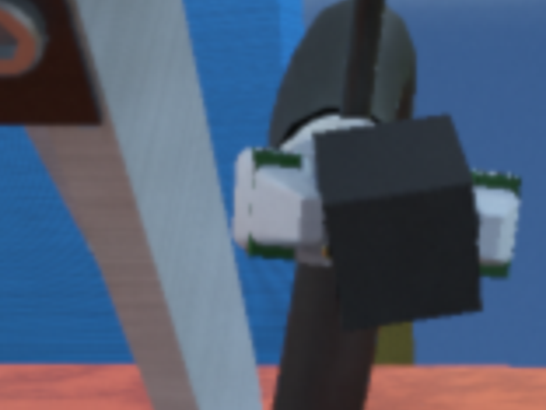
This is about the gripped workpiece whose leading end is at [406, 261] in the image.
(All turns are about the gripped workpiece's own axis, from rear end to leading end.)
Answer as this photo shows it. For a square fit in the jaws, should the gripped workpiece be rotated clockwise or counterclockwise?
clockwise
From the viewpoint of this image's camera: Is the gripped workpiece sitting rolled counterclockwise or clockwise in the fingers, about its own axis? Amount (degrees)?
counterclockwise, 15°
